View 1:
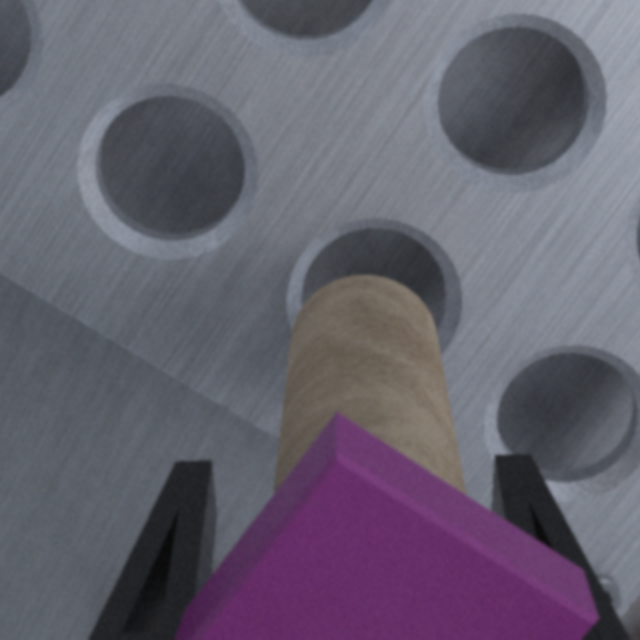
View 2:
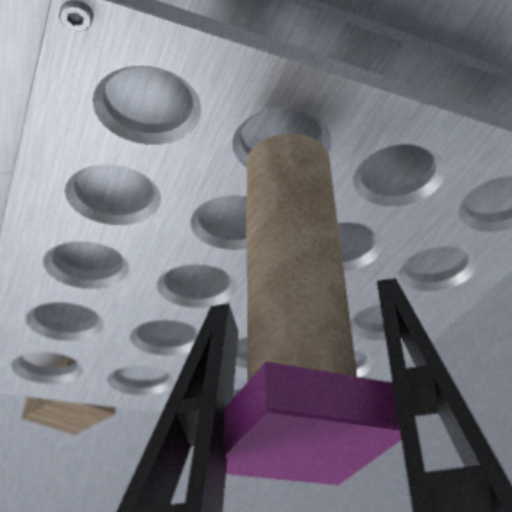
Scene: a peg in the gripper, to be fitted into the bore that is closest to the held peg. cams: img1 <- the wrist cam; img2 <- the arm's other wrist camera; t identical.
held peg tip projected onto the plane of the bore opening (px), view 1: [362, 319]
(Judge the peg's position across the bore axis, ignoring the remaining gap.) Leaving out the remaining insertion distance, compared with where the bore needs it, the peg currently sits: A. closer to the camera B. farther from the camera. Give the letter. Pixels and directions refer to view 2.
A
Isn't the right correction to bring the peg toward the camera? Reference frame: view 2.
No
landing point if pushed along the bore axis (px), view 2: [286, 136]
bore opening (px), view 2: [282, 144]
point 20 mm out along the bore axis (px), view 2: [285, 207]
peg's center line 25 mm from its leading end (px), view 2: [294, 251]
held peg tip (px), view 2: [288, 163]
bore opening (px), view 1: [374, 302]
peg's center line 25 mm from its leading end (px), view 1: [367, 431]
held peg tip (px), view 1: [363, 344]
